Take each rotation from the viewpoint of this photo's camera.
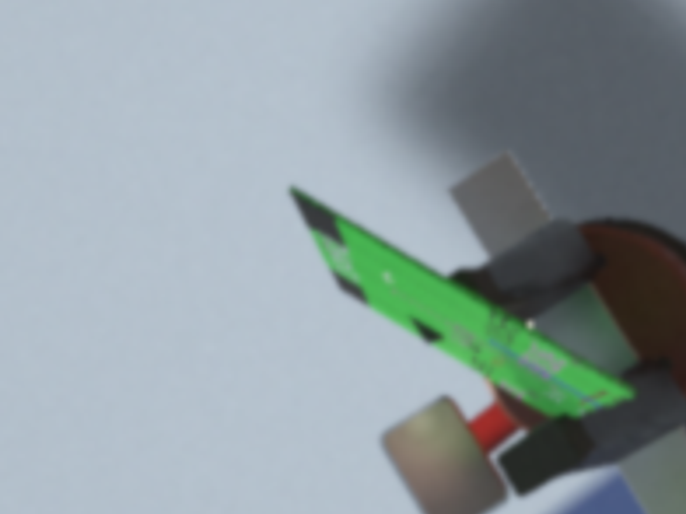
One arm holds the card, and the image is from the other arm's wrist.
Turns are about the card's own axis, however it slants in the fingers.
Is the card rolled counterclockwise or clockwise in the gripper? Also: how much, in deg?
28 degrees counterclockwise
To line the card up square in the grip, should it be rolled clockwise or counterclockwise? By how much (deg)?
28 degrees clockwise
